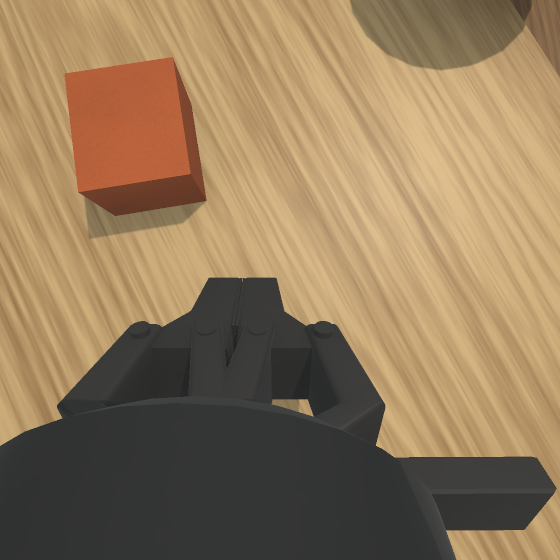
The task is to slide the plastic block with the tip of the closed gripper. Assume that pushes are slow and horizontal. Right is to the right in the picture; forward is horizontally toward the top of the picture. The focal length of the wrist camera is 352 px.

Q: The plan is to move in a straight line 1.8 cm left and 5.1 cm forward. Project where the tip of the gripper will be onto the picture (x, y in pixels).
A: (189, 143)

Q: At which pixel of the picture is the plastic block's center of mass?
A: (141, 142)

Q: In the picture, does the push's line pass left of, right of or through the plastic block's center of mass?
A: Right of it

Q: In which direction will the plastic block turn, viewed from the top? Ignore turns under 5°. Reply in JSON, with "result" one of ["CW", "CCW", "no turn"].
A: {"result": "CCW"}
